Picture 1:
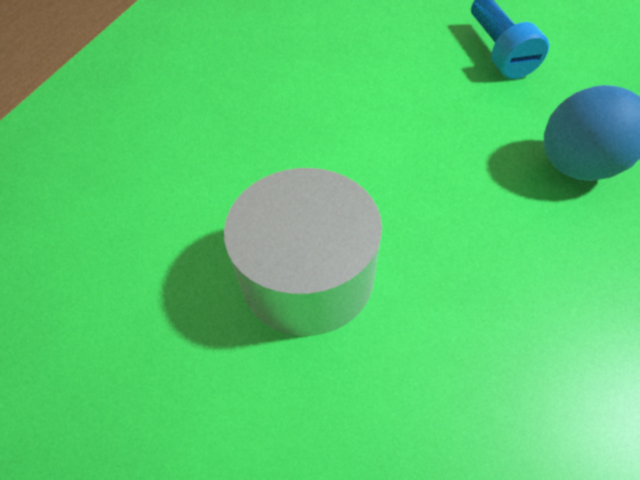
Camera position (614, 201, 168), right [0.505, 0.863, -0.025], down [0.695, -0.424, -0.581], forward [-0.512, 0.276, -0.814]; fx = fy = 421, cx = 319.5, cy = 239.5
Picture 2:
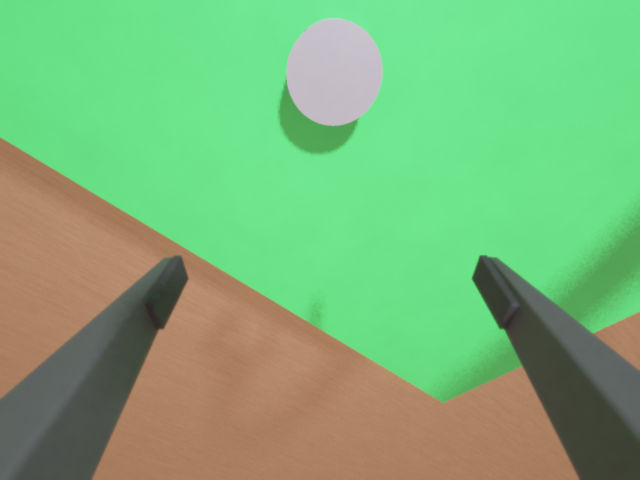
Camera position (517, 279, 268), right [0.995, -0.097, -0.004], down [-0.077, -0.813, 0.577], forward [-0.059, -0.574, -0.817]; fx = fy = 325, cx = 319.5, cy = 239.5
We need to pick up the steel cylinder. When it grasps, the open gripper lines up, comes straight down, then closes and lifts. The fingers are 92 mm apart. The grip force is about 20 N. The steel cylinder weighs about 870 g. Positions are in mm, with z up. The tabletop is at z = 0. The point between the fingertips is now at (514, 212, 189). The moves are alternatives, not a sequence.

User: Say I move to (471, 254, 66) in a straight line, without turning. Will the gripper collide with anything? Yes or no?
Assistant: No

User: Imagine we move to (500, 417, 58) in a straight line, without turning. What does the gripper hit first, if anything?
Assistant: Nothing

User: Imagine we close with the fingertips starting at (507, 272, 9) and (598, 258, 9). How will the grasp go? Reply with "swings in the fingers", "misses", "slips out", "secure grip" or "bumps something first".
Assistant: bumps something first
